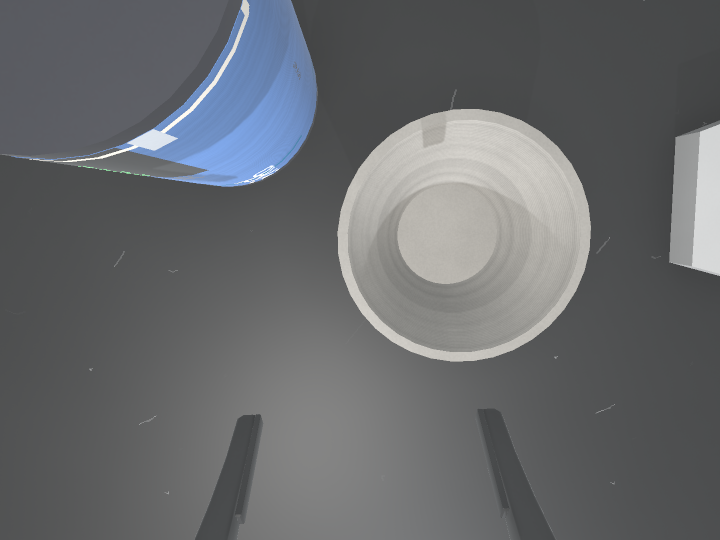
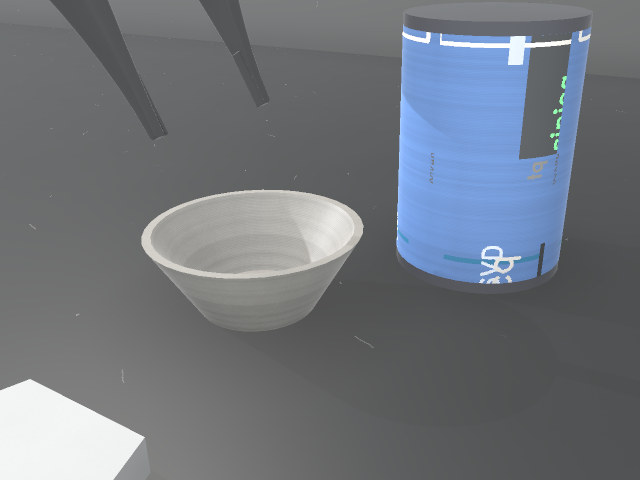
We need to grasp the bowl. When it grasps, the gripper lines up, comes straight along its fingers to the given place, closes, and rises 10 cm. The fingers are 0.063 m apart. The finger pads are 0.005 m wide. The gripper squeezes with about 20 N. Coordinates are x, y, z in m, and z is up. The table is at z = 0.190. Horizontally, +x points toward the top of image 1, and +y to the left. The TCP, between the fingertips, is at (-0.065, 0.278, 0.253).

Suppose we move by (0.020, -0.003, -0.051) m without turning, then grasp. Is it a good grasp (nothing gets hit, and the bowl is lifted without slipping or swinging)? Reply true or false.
false
